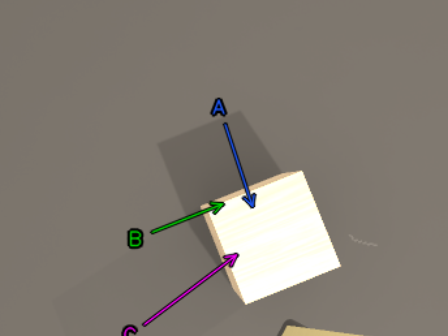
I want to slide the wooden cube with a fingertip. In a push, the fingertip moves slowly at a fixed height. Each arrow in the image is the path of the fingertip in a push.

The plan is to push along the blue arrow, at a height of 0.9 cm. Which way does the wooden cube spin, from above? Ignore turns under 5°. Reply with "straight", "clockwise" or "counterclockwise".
straight
